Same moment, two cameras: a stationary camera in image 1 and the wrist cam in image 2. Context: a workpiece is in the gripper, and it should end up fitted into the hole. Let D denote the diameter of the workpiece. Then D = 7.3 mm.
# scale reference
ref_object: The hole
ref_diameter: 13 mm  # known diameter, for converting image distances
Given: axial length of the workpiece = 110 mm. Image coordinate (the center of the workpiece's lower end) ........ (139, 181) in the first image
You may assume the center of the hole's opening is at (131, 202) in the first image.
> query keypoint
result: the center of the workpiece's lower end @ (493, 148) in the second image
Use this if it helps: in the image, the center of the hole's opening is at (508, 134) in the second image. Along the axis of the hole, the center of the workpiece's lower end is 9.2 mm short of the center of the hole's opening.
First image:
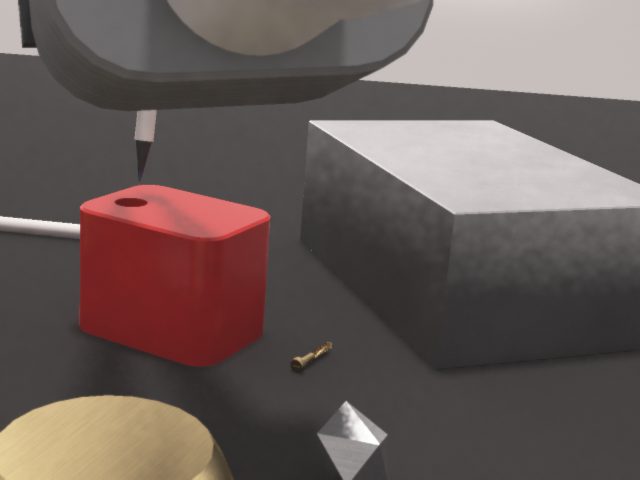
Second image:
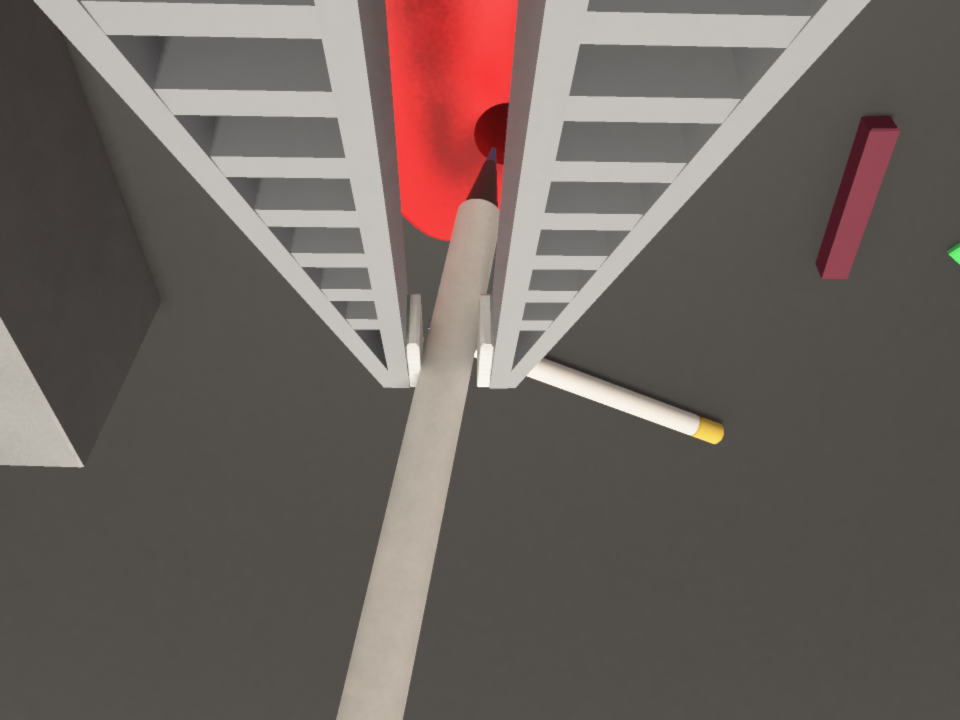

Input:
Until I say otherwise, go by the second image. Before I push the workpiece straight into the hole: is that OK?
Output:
No. Swing the workpiece's tail end 7° to the right and 11° toward the viewer, pivoting on its leading end. Shift the workpiece 2.7 mm to the right and 2.5 mm away from the viewer. Then guide it straight in.
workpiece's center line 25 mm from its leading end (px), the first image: (146, 117)
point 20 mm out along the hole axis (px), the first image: (132, 153)
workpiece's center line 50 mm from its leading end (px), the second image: (441, 387)
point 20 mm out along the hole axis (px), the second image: (507, 195)
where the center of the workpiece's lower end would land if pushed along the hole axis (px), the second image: (494, 122)
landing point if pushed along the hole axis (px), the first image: (139, 204)
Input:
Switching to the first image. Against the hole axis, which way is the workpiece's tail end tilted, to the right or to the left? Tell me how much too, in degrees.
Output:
right, 5°
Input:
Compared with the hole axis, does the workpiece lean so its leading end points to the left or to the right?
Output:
left
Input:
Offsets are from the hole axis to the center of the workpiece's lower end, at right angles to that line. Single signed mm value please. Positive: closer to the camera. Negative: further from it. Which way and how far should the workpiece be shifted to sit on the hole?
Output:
-1.9
